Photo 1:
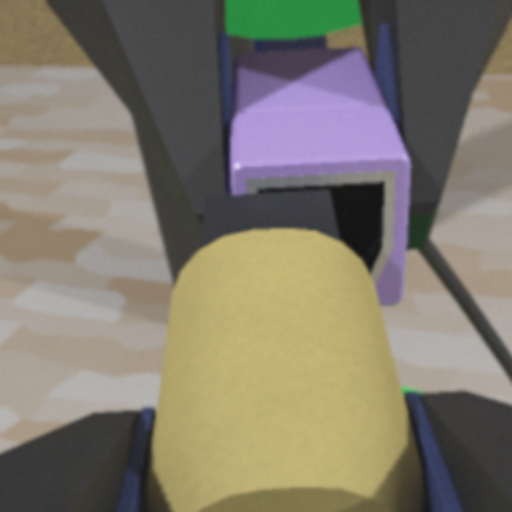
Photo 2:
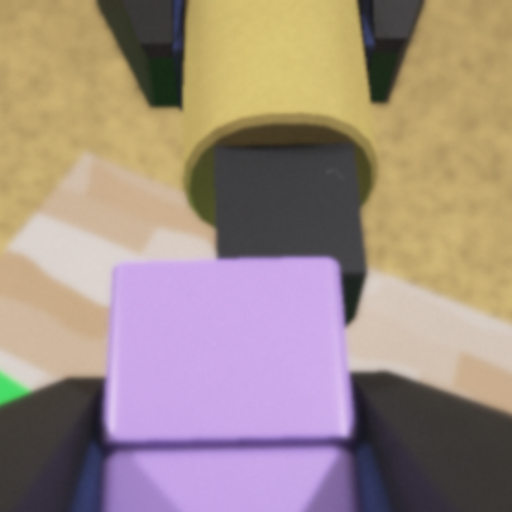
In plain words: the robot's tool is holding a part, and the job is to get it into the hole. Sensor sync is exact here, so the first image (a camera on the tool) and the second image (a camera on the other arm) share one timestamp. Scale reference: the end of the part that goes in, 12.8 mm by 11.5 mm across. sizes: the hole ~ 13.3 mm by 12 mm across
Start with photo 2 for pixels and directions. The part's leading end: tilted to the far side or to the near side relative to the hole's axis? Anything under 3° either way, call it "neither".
neither
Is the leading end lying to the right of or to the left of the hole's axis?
right
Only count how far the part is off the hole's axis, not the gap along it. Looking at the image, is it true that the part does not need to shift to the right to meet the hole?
Yes
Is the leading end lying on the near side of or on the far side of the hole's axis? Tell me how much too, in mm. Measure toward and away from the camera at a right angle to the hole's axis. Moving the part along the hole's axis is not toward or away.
far side, 0.4 mm
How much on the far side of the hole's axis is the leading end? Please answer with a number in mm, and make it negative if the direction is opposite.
0.4
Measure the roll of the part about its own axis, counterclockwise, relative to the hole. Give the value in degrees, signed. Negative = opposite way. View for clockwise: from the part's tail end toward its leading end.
0
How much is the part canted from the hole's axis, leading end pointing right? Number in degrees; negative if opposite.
0
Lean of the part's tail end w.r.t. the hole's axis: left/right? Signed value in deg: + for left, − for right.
0
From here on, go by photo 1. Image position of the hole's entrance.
(322, 240)
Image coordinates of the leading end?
(270, 244)
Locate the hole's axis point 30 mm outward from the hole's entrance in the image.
(349, 398)
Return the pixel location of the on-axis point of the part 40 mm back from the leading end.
(285, 484)
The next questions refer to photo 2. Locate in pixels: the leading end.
(287, 315)
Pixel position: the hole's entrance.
(226, 317)
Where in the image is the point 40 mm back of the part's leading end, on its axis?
(269, 17)
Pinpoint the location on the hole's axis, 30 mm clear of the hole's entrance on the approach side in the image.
(221, 81)
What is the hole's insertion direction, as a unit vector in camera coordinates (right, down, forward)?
[0.02, 0.91, -0.40]
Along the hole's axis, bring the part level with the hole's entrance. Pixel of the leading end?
(287, 316)
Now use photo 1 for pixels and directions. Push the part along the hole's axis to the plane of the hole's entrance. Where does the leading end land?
(270, 244)
